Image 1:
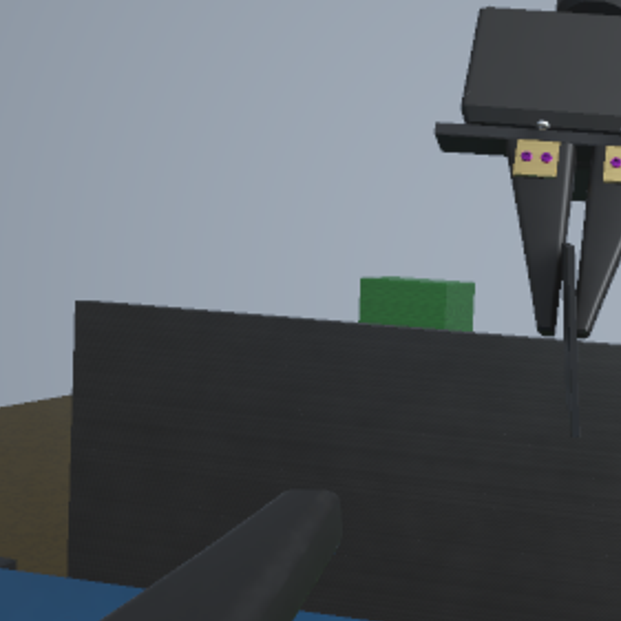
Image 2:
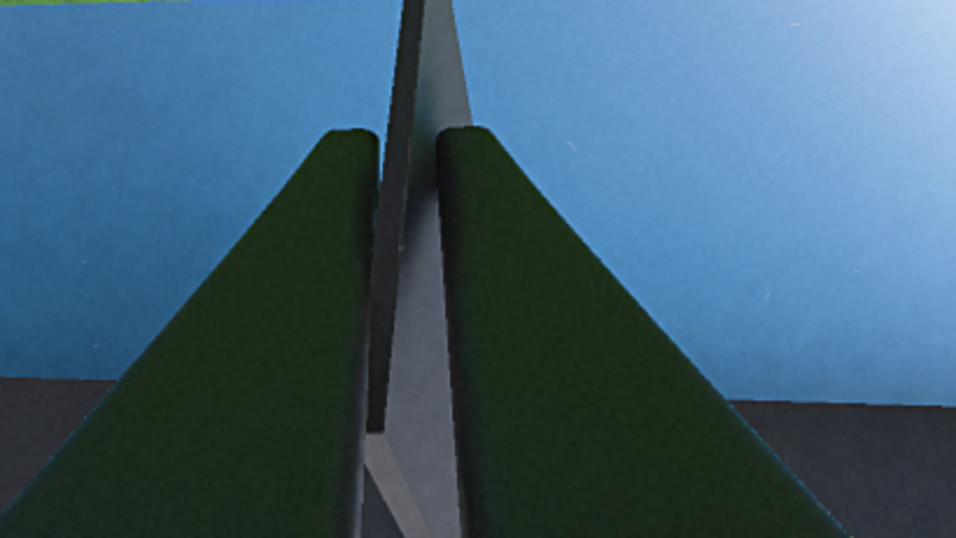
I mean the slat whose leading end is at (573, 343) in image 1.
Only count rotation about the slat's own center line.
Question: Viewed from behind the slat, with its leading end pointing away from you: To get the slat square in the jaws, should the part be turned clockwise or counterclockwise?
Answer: Counterclockwise
